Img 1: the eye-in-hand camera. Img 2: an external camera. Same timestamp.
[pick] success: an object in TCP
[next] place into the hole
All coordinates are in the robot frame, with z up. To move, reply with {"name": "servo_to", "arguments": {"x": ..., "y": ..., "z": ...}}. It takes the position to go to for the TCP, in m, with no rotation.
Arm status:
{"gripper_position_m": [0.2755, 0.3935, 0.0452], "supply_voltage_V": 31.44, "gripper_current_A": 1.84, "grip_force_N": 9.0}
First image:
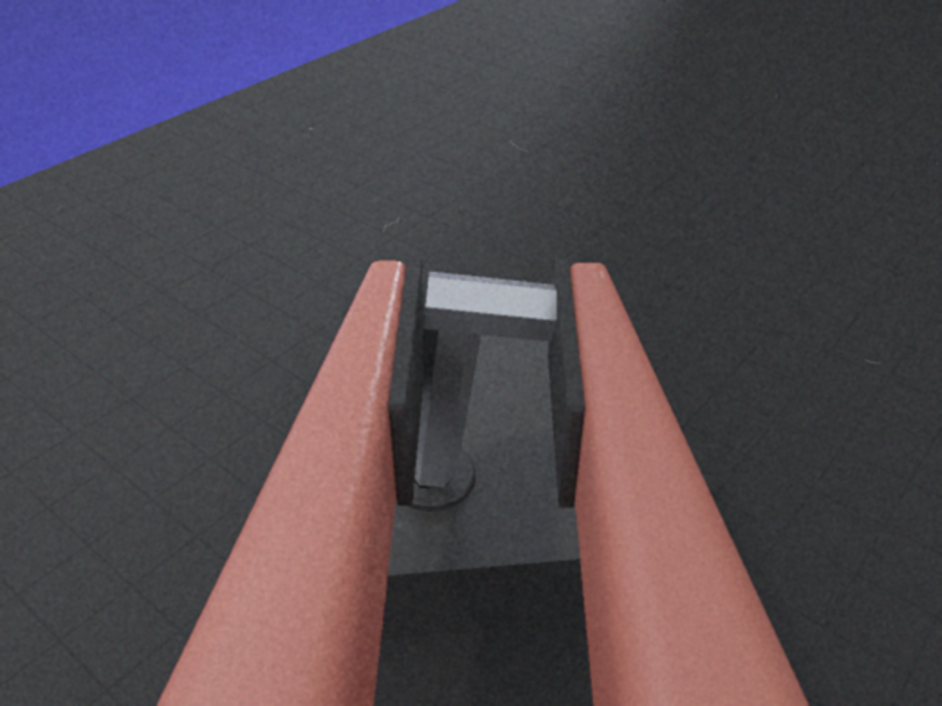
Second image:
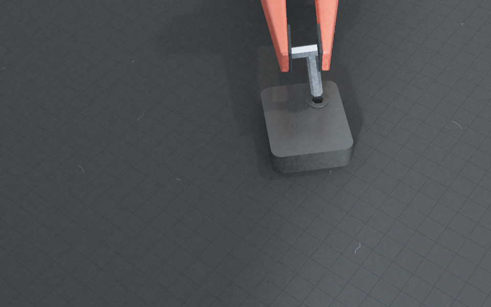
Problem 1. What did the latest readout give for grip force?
9.0 N
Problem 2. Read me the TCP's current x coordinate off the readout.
0.2755
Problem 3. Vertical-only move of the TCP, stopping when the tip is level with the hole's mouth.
{"name": "servo_to", "arguments": {"x": 0.2755, "y": 0.3935, "z": 0.0422}}
